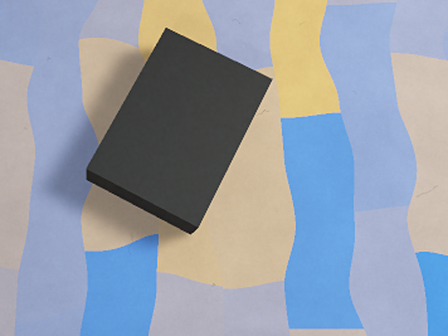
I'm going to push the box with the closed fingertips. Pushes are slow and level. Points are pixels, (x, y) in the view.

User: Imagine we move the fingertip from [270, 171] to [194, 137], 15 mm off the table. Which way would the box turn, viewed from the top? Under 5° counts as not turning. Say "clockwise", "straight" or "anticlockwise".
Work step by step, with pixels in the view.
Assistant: In the view, it goes mostly left.
The center of mass is at [178, 130].
The push's line passes through the center of mass.
Pushing left, through the center of mass, slides it with almost no turn.
Answer: straight
